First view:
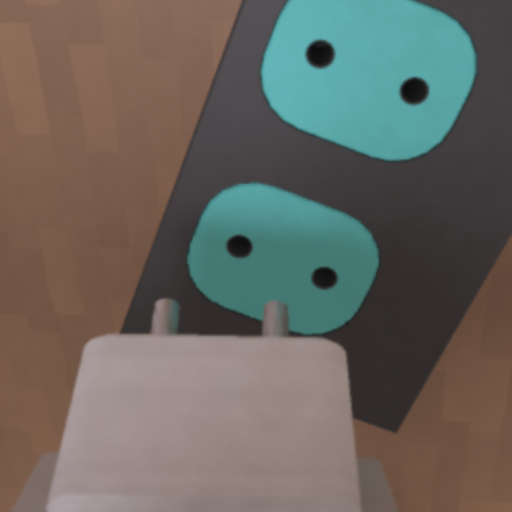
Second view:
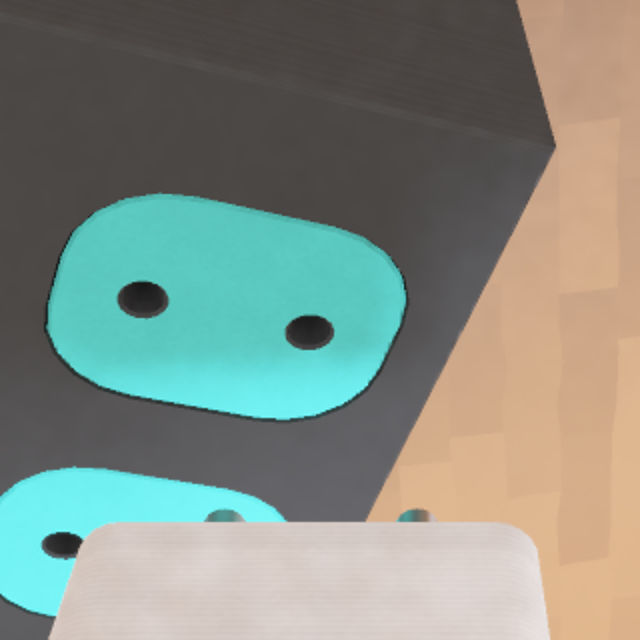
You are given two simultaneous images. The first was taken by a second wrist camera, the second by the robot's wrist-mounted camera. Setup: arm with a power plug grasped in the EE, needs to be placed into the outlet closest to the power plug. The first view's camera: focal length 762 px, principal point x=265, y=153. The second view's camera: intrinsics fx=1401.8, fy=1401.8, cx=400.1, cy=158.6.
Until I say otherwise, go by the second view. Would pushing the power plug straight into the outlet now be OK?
Not yet. Tilt the power plug's tail end 5° right and 16° away from the camera, pivoting on its tip. Roll it 19° clockwise, as seen from its tail end. Shift the power plug 9.7 mm left and 4.6 mm toward the camera. Then push it straight in.
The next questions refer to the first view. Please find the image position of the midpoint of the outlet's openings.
x=282, y=262
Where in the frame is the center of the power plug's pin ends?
x=221, y=305
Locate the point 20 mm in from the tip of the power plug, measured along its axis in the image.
x=215, y=405
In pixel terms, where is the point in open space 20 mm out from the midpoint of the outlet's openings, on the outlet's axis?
x=276, y=317
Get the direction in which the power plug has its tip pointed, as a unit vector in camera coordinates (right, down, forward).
[0.00, -0.61, 0.79]
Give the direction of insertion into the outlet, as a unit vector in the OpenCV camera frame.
[0.07, -0.37, 0.93]
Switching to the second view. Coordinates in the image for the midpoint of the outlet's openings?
x=227, y=316
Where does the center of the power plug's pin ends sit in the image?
x=321, y=523
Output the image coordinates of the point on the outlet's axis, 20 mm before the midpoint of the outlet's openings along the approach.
x=223, y=456
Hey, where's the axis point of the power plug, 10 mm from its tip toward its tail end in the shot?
x=315, y=589
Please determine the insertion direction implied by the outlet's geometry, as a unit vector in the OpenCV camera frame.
[-0.08, -0.61, 0.79]
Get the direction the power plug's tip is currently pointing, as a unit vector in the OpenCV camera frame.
[0.00, -0.37, 0.93]
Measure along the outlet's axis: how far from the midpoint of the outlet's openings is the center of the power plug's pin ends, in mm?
25.1 mm
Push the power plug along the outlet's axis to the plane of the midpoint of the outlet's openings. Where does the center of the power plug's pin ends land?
x=314, y=344
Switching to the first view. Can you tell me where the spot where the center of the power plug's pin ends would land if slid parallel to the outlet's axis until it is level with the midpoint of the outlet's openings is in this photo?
x=237, y=238
